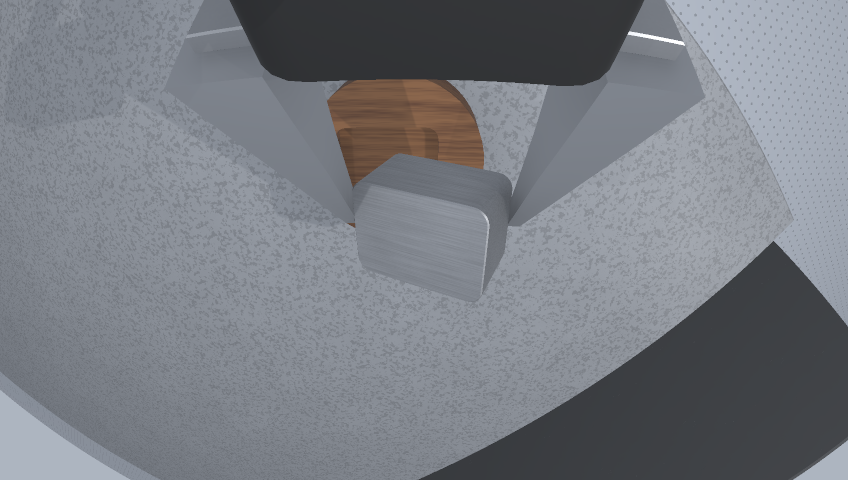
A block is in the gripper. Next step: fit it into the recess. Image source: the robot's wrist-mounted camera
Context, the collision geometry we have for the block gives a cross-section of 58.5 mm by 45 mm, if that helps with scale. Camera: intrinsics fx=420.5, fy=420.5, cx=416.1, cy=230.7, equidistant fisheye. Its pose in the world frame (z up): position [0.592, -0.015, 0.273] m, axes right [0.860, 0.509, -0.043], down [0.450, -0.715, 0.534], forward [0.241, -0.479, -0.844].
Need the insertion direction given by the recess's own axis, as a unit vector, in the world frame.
[0.00, 0.00, -1.00]

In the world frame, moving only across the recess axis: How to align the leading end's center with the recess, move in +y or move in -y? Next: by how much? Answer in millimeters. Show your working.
Move right ≈ -33.3 mm, along [0.91, 0.42, 0.00]
Move away from the camera ≈ 7.0 mm, along [0.42, -0.91, 0.00]
y: -33.3 × 0.42 + 7.0 × -0.91 = -20.4 mm
Final answer: -y, 20.4 mm

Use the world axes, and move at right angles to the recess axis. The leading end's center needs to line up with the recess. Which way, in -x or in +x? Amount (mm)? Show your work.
Move right ≈ -33.3 mm, along [0.91, 0.42, 0.00]
Move away from the camera ≈ 7.0 mm, along [0.42, -0.91, 0.00]
x: -33.3 × 0.91 + 7.0 × 0.42 = -27.4 mm
Final answer: -x, 27.4 mm

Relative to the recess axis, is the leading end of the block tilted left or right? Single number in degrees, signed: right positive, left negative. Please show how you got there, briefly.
Leading end at (447, 206)
30 mm back along its center line: (419, 240)
If it were straight, that would be at (449, 243)
The difference has a component of 29.8 px left
At about 2.49 px/mm, that's 29.8 / 2.49 = 12.0 mm
Its rear end leans asin(12.0 / 30) = 24° that way, so its leading end points right
Final answer: 24

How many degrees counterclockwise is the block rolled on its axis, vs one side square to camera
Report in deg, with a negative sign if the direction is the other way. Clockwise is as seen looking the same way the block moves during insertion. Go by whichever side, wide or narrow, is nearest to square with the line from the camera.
33

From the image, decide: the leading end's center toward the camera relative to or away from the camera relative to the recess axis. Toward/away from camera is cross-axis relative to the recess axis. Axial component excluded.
toward

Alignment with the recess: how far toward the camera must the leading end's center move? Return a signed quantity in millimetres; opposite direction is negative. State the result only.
-7.0

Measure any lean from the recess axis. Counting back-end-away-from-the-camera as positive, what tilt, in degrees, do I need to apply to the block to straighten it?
-4 degrees

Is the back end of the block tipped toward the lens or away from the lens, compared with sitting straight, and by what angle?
Away from the lens, 4°

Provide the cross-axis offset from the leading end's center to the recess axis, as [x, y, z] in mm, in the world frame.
[-27.4, -20.3, 0.0]

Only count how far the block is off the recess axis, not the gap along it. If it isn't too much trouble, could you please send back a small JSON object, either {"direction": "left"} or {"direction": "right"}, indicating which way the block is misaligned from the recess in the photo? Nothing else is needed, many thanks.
{"direction": "right"}

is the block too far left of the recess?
no

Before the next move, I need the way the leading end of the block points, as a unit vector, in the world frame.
[0.34, 0.22, -0.91]
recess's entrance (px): (387, 164)
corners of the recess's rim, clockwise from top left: (334, 128), (438, 127), (437, 200), (340, 198)
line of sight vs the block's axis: 36°
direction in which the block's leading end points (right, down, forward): [0.44, -0.50, 0.75]
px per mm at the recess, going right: 1.7
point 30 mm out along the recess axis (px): (380, 187)
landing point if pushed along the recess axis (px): (445, 160)
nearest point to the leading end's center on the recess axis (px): (374, 212)
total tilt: 24°
